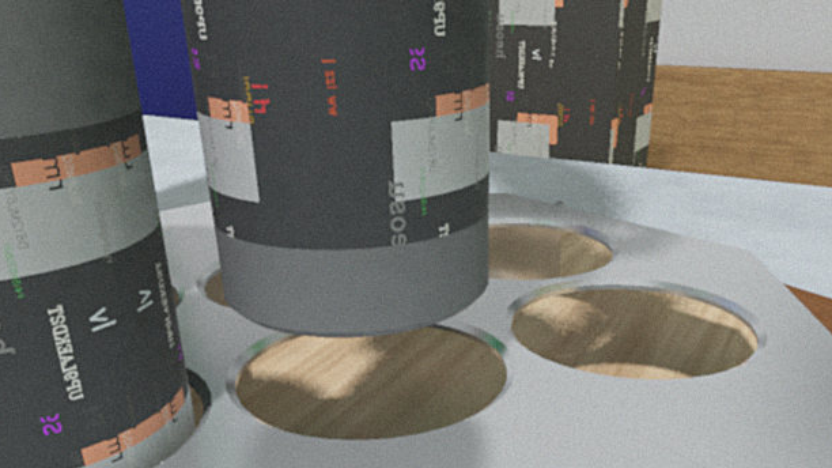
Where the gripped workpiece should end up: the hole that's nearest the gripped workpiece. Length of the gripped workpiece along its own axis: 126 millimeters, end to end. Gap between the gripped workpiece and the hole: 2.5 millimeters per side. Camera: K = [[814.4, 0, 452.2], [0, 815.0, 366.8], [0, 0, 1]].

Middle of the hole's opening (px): (372,365)
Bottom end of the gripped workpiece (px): (358,288)
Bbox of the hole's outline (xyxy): [234, 314, 507, 435]
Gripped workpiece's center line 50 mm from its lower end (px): (342,56)
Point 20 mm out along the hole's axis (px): (368,287)
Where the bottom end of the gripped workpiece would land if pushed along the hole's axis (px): (363,365)

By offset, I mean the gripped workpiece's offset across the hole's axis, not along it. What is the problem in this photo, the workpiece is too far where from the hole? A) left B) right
A

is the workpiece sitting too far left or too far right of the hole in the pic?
too far left

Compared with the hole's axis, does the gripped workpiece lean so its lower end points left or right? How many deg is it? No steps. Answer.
Right, 0.4 degrees

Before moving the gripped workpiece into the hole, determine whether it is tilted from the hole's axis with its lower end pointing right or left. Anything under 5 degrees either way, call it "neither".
neither

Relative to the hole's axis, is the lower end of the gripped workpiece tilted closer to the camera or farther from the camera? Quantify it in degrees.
Closer, 0.1 degrees
